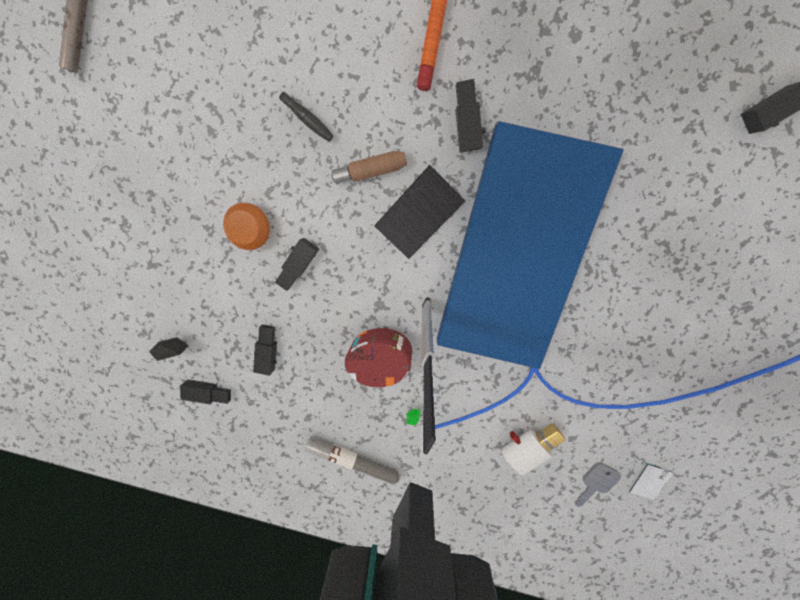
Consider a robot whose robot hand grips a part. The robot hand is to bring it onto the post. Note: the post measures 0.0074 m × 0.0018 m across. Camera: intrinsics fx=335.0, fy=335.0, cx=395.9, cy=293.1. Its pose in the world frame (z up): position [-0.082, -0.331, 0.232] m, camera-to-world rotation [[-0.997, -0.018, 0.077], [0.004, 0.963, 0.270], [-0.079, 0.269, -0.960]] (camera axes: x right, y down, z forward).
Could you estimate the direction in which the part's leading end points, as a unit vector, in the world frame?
[0.02, 0.05, -1.00]
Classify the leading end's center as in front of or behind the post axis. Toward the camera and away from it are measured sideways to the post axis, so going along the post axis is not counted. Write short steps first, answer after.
Leading end at (412, 503), post at (429, 446)
Gap along the axis ≈ 28.2 mm
Pushed straight on, it lands at (415, 427)
Its miss has a component of 18.6 px toward the viewer
Scale that way ≈ 2.6 px/mm
Offset = 18.6 / 2.6 = 7.2 mm
Final answer: in front
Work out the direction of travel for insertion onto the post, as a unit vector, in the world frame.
[0.00, 0.00, -1.00]
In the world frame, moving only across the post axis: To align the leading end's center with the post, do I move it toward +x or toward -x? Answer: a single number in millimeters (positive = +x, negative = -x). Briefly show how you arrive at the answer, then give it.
Move to the right ≈ 4.7 mm, along [-1.00, -0.01, 0.00]
Move away from the viewer ≈ 7.2 mm, along [-0.01, 1.00, 0.00]
x: 4.7 × -1.0 + 7.2 × -0.01 = -4.8 mm
Final answer: -4.8
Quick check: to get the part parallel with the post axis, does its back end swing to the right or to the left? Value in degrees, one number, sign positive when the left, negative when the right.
1
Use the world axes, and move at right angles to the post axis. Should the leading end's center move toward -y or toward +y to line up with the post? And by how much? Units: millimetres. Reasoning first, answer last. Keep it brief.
Move to the right ≈ 4.7 mm, along [-1.00, -0.01, 0.00]
Move away from the viewer ≈ 7.2 mm, along [-0.01, 1.00, 0.00]
y: 4.7 × -0.01 + 7.2 × 1.0 = 7.2 mm
Final answer: 7.2 mm +y
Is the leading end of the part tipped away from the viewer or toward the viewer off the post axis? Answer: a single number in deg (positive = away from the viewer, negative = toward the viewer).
3
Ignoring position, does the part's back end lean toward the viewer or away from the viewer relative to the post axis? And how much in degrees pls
3° toward
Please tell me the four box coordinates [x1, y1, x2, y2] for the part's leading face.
[391, 480, 433, 525]
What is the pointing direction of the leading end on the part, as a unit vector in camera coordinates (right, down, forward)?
[0.06, -0.22, 0.97]
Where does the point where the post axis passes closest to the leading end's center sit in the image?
(431, 527)
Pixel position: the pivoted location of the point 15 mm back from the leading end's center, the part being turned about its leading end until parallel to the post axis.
(409, 569)
